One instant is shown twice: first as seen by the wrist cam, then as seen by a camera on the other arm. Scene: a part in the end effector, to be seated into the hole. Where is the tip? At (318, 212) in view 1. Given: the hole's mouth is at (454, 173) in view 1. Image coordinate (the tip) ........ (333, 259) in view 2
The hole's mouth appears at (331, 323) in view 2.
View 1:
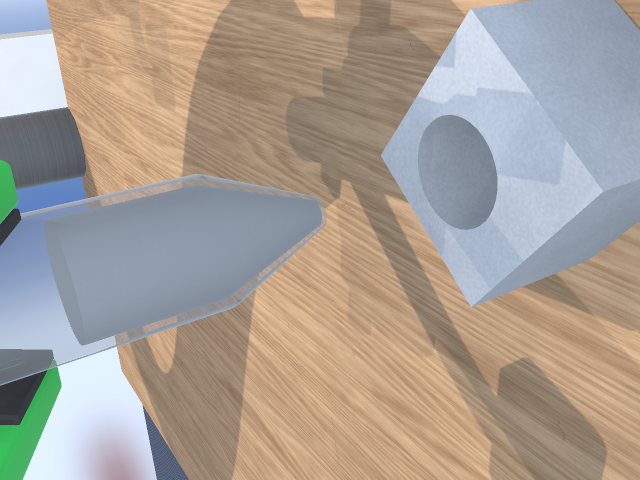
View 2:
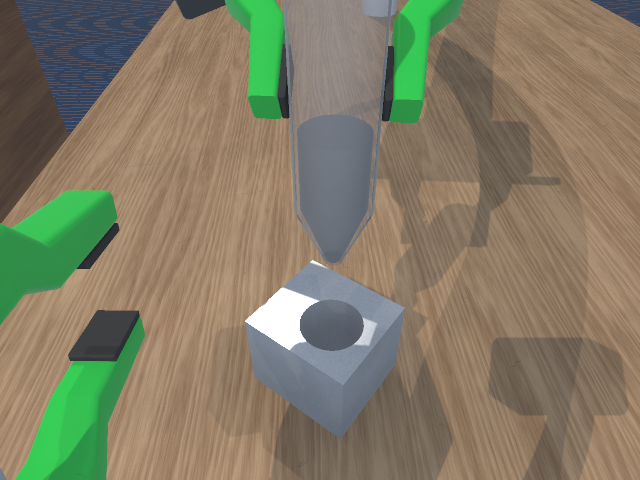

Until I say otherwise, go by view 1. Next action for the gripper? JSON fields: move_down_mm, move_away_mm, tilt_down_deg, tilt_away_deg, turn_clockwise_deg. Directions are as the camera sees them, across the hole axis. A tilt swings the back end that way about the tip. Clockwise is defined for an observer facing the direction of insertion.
{"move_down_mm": -0.2, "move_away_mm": -0.1, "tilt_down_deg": 0, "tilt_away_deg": 0, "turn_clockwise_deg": 0}
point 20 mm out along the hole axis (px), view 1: (374, 195)
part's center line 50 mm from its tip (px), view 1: (28, 293)
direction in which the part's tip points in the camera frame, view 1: [0.85, -0.26, 0.46]
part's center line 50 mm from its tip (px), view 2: (335, 113)
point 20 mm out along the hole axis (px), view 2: (332, 286)
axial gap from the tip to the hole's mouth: 32.4 mm
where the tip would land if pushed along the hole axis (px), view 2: (332, 323)
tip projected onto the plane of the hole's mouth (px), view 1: (454, 174)
